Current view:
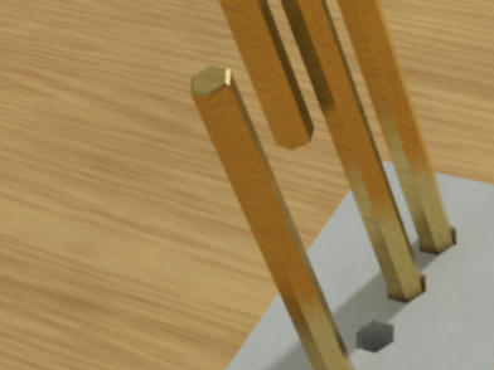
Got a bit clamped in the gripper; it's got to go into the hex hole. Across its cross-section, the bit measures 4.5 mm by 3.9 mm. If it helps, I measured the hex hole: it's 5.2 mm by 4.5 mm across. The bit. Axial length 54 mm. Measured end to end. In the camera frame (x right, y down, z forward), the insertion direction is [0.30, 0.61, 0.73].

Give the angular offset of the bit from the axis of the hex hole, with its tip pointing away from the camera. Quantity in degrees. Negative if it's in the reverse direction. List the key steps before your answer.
If it were straight, the bit would be seen about 50° from end-on
It's seen about 52° from end-on
Its rear end leans 52 - 50 = 2° away from the camera, so its tip points toward the camera
=> -2
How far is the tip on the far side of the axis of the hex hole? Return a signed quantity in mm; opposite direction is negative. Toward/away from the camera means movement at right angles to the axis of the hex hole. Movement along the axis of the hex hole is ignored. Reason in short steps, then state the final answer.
Tip at [296, 138], hex hole at [374, 335]
Gap along the axis ≈ 29.0 mm
Pushed straight in, it lands at [364, 310]
Its miss has a component of 27.8 px away from the camera
Scale that way ≈ 6.09 px/mm
Offset = 27.8 / 6.09 = 4.6 mm
=> 4.6
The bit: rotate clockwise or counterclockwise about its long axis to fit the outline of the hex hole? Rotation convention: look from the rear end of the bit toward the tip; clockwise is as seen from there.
counterclockwise
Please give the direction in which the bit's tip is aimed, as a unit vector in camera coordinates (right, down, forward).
[0.30, 0.64, 0.70]
